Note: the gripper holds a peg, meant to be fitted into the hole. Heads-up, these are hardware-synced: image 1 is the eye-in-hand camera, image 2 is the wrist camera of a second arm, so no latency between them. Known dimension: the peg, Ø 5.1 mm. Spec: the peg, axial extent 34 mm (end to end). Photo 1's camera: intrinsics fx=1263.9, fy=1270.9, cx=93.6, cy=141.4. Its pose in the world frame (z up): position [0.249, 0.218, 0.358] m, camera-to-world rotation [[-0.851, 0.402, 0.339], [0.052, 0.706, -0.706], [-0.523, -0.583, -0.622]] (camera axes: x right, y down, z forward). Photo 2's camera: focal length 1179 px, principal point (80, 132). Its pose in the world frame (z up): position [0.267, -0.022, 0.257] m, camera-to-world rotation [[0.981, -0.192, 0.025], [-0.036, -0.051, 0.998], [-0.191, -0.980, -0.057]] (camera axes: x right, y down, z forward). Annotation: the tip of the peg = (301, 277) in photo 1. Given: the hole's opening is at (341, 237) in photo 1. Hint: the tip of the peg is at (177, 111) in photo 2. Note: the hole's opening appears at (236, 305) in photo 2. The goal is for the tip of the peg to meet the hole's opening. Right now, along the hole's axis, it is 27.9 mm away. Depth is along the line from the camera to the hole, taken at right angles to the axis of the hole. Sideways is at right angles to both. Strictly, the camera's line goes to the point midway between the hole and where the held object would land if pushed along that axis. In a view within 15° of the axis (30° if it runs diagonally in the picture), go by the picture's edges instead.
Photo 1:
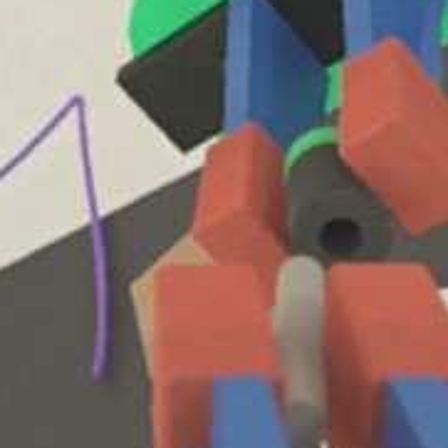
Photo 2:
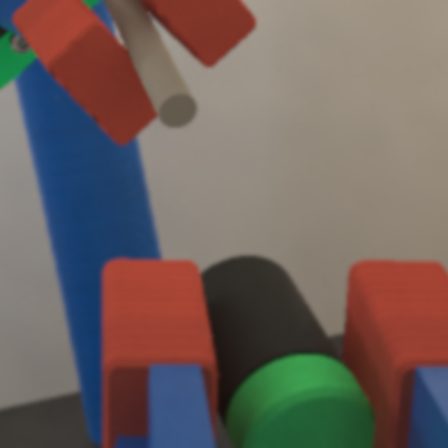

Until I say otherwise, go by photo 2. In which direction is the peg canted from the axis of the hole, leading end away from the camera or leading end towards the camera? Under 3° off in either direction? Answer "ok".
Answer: away
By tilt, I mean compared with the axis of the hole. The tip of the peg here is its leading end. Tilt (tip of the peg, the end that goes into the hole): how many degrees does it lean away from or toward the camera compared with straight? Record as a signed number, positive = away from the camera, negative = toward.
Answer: 6°
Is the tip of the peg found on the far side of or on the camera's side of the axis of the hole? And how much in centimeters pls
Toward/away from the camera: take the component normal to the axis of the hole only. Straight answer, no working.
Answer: 1.0 cm to the camera's side
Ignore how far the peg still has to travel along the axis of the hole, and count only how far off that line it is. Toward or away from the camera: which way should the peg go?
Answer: Away from the camera
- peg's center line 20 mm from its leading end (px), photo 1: (299, 356)
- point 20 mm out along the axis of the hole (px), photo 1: (354, 311)
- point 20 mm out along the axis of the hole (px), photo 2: (189, 216)
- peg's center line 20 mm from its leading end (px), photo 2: (141, 38)
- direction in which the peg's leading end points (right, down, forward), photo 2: [0.19, 0.53, -0.83]
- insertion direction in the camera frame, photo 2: [0.18, 0.43, -0.88]
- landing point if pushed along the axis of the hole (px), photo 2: (244, 220)
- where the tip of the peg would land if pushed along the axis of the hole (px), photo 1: (291, 178)
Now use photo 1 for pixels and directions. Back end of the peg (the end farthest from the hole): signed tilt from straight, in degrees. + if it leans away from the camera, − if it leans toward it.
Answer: -6°
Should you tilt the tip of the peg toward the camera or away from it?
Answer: toward
